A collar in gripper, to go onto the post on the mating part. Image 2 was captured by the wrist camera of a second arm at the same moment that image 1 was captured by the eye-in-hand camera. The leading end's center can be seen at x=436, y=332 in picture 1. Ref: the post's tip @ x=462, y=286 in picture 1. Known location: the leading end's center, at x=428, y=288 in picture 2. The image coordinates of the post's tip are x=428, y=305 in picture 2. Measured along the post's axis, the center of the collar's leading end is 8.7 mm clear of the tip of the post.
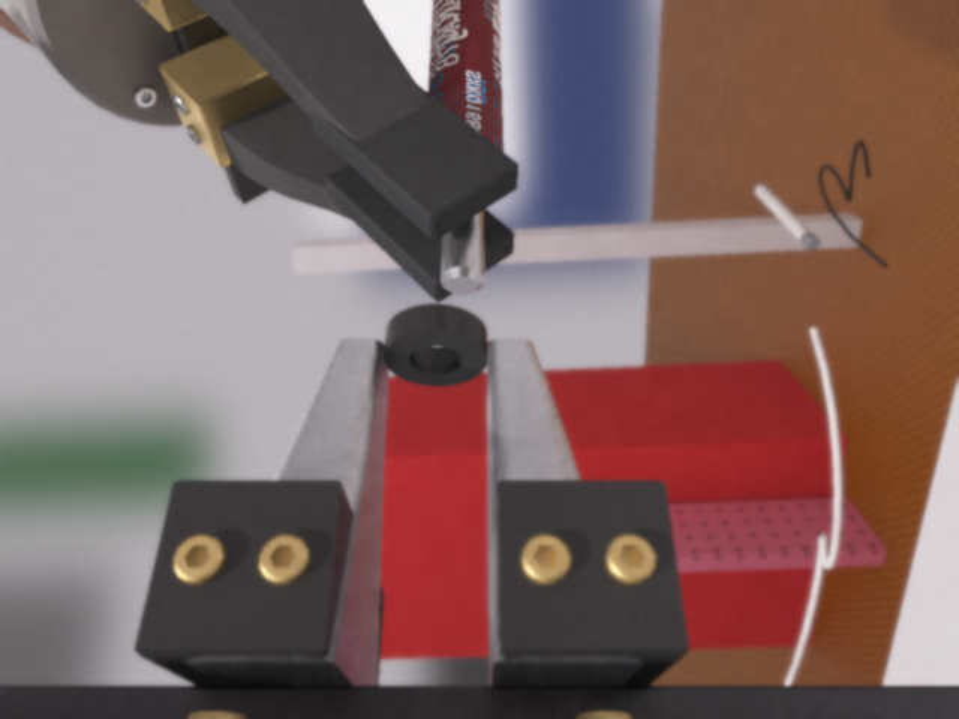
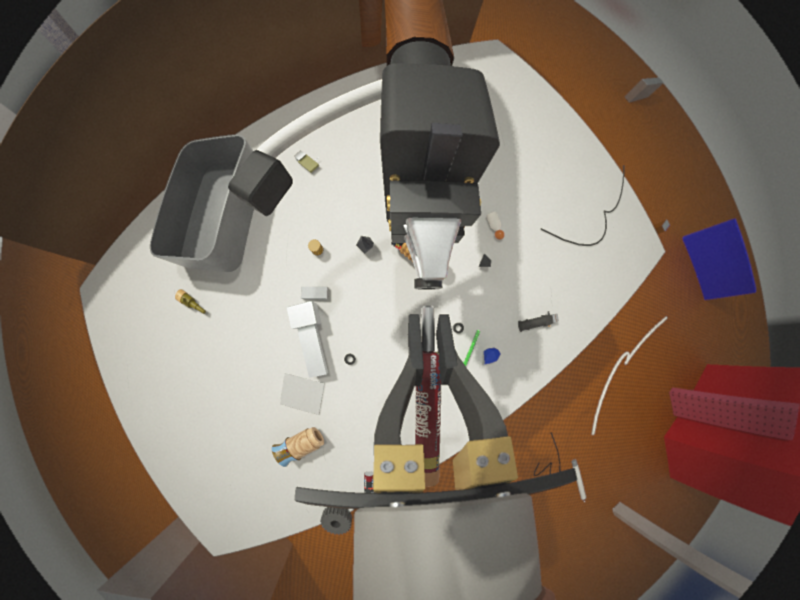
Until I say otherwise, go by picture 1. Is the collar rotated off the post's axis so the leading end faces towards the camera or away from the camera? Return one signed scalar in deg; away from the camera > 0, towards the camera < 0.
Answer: 0
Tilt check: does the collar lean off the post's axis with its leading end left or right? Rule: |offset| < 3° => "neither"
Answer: neither
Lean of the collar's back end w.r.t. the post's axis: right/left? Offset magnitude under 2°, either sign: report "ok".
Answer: ok
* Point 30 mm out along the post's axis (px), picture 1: x=460, y=468
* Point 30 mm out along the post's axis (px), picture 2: x=427, y=249
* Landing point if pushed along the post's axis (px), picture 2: x=428, y=305
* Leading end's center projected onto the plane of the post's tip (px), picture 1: x=438, y=285
